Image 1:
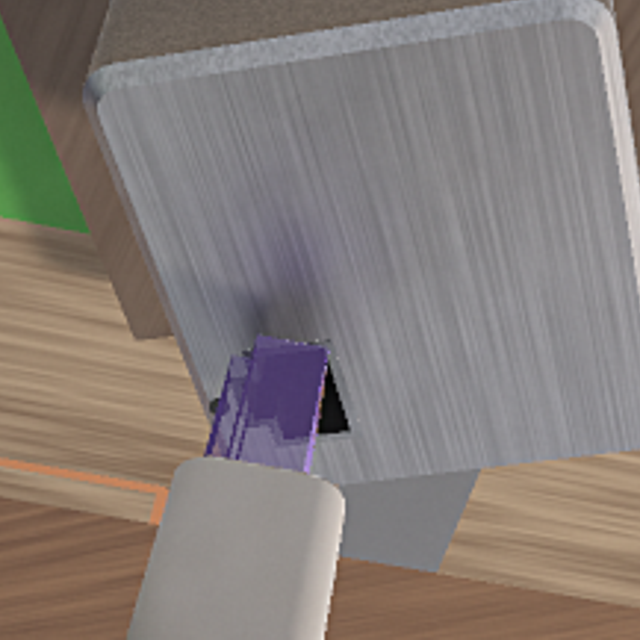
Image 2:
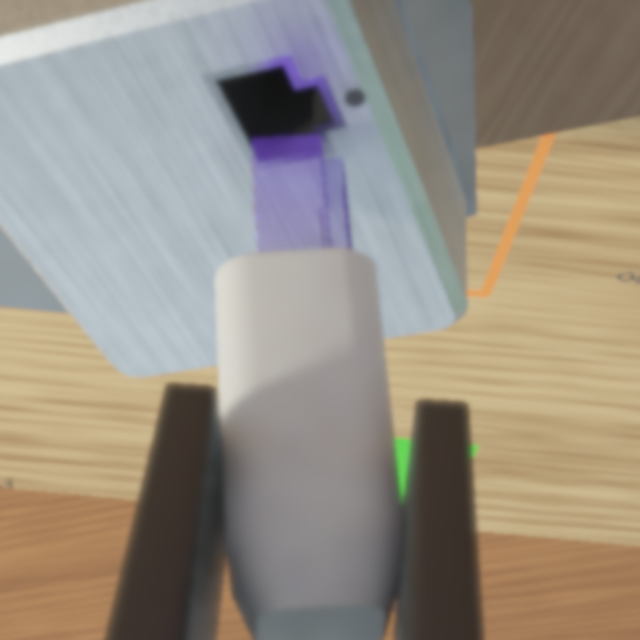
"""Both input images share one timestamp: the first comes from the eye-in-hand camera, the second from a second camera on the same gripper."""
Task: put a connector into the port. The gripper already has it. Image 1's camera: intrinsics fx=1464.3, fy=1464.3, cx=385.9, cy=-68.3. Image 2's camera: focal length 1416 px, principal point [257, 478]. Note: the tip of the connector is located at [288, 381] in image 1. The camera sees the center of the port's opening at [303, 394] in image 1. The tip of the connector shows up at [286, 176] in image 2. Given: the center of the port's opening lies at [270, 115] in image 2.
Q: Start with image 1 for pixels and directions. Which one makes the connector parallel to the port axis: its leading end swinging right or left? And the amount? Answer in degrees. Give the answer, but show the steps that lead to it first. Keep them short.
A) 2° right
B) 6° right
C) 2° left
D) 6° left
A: Leading end at [288, 381]
20 mm back along its center line: [244, 572]
If it were straight, that would be at [269, 573]
The difference has a component of 24.8 px left
At about 12.25 px/mm, that's 24.8 / 12.25 = 2.0 mm
Its tail end leans asin(2.0 / 20) = 6° that way, so its leading end points right
Answer: D
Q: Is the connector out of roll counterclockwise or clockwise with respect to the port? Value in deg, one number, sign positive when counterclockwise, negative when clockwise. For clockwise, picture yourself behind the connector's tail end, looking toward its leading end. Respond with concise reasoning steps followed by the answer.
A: Across its leading end, its midline runs from [242, 373] to [334, 390]
Matched to the port, that would run from [243, 384] to [334, 379]
So it's rolled about 18° clockwise
Answer: -18
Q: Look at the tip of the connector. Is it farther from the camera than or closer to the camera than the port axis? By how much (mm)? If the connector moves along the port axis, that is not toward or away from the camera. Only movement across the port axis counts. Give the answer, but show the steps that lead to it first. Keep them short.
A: Image 1: leading end at [288, 381], port at [303, 394]
Image 2: leading end at [286, 176], port at [270, 115]
Let g be the gap along the axis, d the offset away from image 1's camera, and s the offset to the right in image 1
s ≈ -1.5 mm
In image 1 it looks -1.0 mm out along the axis: 0.76 g + 0.65 d = -1.0
In image 2 it looks 5.7 mm out along the axis: 0.73 g - 0.68 d + 0.06 s = 5.7
Solving: g = 3.1 mm, d = -5.2 mm
Answer: Closer, 5.2 mm
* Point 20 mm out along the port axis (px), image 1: [287, 579]
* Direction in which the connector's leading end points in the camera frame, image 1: [0.12, -0.52, 0.84]
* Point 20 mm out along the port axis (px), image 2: [259, 284]
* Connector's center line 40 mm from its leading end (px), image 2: [313, 541]
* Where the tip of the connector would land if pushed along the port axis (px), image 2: [288, 152]
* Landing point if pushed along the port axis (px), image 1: [291, 356]
